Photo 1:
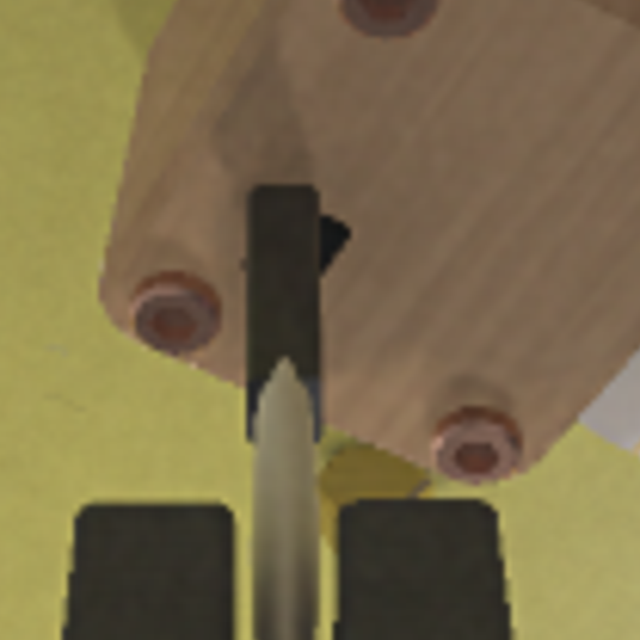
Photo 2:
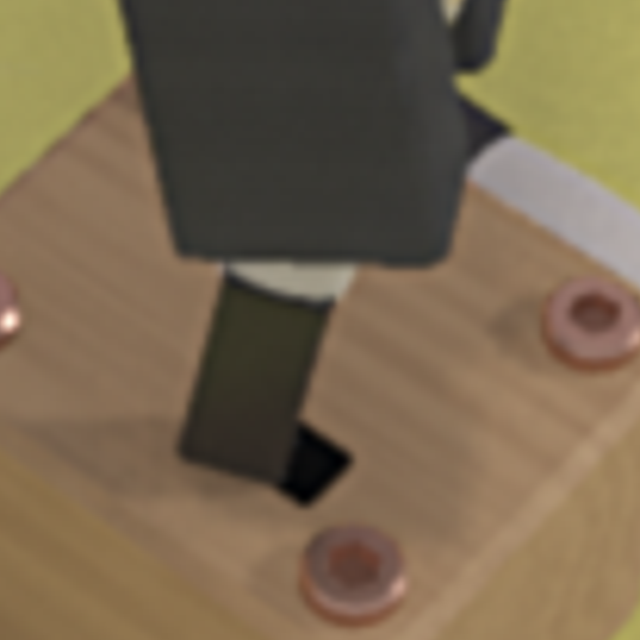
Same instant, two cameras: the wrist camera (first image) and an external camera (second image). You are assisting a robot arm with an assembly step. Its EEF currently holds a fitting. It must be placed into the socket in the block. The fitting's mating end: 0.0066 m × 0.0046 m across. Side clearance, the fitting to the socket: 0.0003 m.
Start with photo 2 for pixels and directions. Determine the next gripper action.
Tilt the fitting's rear end 8 degrees to the left and 4 degrees toward the viewer, pivoting on its tip. Twist it 27 degrees clockwise, as seen from its rear end. Move the fitting 3 mm to the right. Then guide it straight in.
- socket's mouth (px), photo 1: (296, 249)
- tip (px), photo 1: (283, 219)
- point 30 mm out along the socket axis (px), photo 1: (250, 586)
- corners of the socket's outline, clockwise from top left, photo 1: (286, 196), (356, 228), (305, 300), (237, 269)
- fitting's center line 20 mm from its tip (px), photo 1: (284, 465)
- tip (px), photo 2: (233, 447)
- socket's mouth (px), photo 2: (286, 453)
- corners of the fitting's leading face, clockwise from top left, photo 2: (187, 403), (294, 433), (280, 491), (172, 460)
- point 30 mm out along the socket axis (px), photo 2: (308, 130)
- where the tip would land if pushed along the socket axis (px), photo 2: (233, 454)
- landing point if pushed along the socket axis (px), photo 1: (284, 212)

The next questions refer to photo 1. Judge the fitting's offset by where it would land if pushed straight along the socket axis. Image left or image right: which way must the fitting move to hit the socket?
Image right

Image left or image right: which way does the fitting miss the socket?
Image left
